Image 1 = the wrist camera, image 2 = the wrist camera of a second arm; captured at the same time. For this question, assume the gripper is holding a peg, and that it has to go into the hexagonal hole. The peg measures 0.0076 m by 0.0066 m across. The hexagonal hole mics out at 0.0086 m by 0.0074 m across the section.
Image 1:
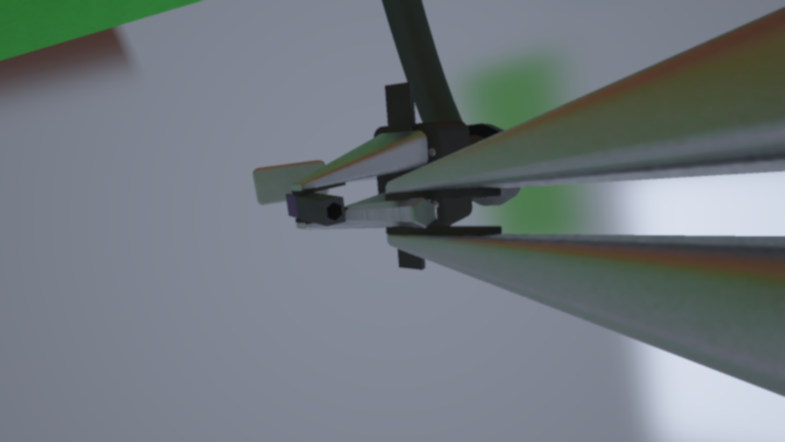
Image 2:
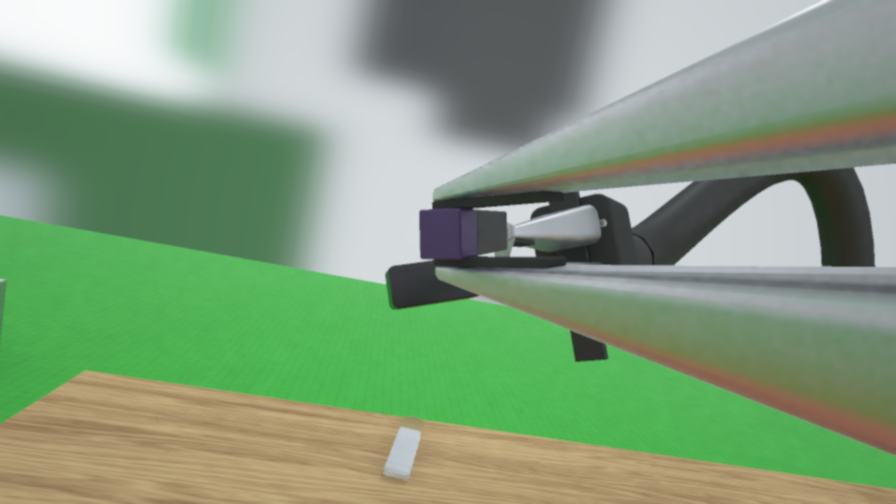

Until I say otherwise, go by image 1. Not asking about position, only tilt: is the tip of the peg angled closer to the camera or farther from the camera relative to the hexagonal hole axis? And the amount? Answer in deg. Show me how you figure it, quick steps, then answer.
Tip at (353, 214)
50 mm back along its center line: (393, 213)
If it were straight, that would be at (437, 232)
The difference has a component of 40.6 px closer to the camera
At about 2.48 px/mm, that's 40.6 / 2.48 = 16.4 mm
Its rear end leans asin(16.4 / 50) = 19° that way, so its tip points farther from the camera
So: Farther, 19°
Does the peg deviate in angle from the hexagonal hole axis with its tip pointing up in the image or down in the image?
Down
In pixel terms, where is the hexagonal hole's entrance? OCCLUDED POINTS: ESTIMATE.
(334, 211)
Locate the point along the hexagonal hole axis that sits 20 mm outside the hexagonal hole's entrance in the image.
(359, 216)
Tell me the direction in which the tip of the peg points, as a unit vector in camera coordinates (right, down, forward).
[-0.32, 0.00, 0.95]
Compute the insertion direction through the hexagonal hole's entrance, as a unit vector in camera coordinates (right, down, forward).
[-0.59, -0.11, 0.80]
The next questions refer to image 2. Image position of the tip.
(505, 231)
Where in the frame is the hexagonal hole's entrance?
(490, 230)
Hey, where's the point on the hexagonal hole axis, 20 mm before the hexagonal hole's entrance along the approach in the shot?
(508, 229)
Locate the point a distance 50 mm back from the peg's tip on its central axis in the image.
(502, 249)
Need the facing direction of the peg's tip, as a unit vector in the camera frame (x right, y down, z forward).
[-0.09, -0.13, -0.99]
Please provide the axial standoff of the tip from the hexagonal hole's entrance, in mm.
15.9 mm
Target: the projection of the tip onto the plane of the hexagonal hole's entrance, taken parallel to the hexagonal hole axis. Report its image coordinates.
(490, 232)
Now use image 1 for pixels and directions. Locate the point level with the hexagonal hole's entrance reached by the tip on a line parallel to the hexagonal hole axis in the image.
(334, 210)
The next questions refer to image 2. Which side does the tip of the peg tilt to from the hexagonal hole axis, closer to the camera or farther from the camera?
Closer
